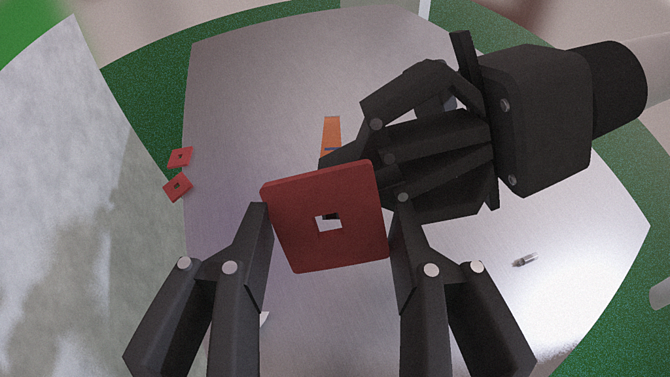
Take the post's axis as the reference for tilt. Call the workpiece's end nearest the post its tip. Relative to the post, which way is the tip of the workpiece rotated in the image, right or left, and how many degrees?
Right, 2.2 degrees
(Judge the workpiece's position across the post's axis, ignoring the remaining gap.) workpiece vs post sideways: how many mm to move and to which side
1 mm, right
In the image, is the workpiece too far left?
Yes
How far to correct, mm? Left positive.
-1 mm
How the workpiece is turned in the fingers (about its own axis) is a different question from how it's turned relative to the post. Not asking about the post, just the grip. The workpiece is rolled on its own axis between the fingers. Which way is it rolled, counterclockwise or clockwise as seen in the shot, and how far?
Counterclockwise, 15.5°
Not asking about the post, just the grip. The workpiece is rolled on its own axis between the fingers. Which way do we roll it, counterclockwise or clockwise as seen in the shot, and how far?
Clockwise, 15.5°
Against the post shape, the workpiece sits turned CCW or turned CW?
CCW
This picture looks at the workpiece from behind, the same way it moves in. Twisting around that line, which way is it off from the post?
Counterclockwise.
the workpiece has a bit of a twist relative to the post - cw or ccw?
ccw
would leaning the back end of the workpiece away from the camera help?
yes
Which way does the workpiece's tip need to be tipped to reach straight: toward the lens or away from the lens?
Toward the lens, by 6.4°.
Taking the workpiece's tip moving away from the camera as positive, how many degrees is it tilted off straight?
6.4°
